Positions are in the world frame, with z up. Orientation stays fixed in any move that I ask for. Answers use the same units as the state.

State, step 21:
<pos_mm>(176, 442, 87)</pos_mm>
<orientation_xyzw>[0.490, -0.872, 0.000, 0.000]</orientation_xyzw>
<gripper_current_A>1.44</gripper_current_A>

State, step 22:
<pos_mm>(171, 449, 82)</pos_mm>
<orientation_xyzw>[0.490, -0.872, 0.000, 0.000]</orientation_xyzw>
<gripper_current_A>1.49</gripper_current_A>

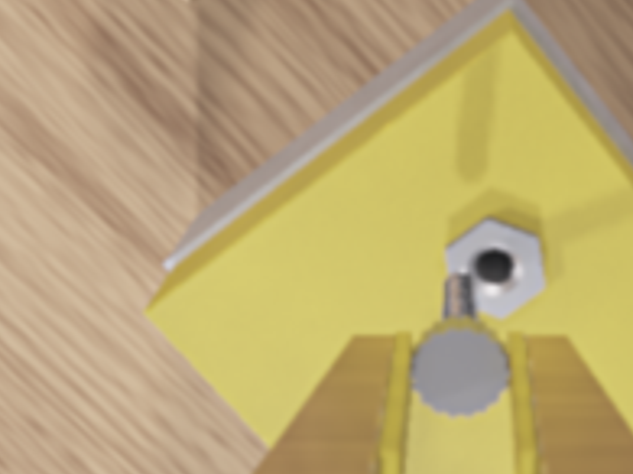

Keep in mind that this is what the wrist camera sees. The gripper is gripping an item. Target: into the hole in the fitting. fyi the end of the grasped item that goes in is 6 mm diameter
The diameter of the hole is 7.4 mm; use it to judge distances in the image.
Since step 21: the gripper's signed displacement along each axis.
(-5, 7, -5)
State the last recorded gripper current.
1.49 A
